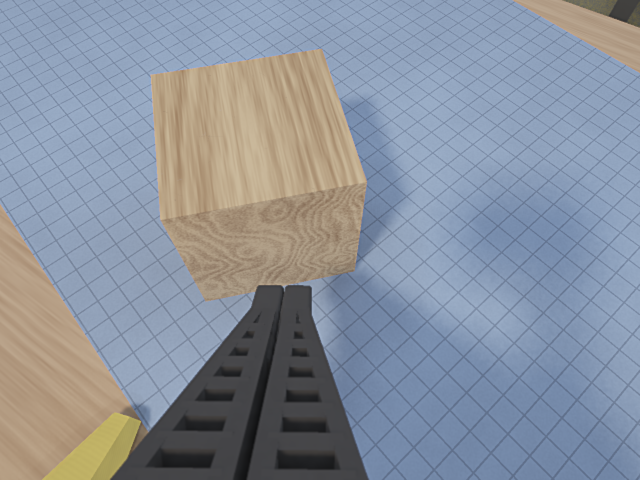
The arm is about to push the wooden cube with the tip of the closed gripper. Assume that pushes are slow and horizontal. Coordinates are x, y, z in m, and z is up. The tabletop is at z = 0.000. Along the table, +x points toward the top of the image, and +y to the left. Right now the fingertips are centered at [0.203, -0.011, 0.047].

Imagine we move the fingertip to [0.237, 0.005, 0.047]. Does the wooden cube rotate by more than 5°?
Yes.
